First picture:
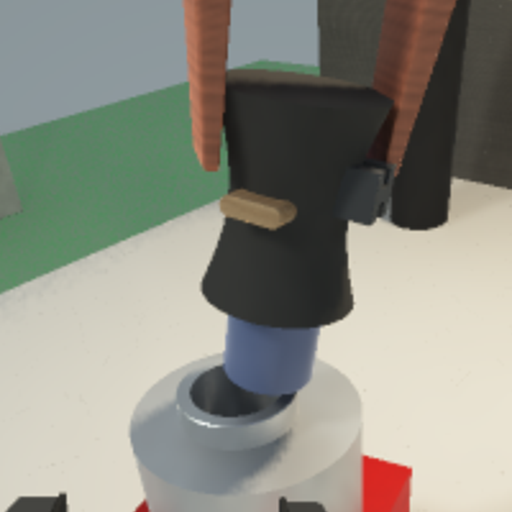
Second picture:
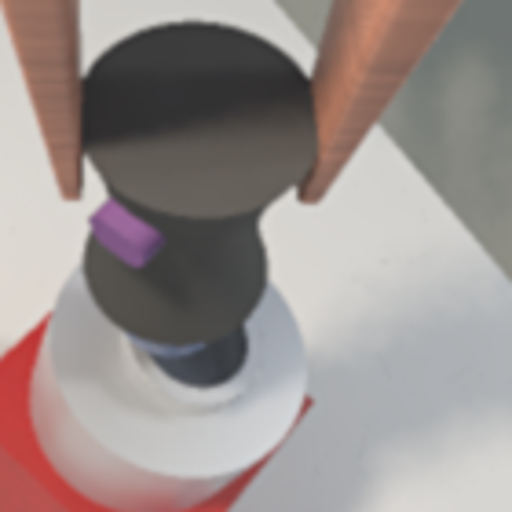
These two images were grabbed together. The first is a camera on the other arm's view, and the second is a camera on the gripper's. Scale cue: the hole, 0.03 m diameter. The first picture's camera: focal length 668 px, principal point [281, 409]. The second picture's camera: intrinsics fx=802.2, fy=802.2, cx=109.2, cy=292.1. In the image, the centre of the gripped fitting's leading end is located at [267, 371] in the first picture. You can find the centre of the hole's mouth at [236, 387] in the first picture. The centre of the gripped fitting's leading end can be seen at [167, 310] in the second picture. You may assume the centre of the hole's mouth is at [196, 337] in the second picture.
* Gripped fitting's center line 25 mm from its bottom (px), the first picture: [277, 298]
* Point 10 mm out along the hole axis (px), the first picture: [233, 361]
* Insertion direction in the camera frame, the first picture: [0.07, 0.79, 0.61]
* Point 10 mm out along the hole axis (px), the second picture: [207, 322]
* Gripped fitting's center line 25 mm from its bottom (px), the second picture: [174, 265]
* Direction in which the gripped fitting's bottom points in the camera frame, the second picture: [0.00, 0.45, 0.89]
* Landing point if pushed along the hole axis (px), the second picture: [161, 320]
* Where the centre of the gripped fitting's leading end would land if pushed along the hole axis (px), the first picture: [269, 388]
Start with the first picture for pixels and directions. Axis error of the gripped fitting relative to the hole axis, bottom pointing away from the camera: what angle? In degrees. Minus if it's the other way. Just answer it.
-2
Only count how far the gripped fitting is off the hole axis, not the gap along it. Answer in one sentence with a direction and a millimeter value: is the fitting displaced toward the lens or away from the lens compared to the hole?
It is displaced 2.5 mm toward the lens.
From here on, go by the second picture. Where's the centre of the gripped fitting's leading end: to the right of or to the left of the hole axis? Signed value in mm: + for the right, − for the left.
-9.8
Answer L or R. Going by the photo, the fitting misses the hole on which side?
L
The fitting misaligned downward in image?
No
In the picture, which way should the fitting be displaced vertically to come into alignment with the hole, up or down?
Down
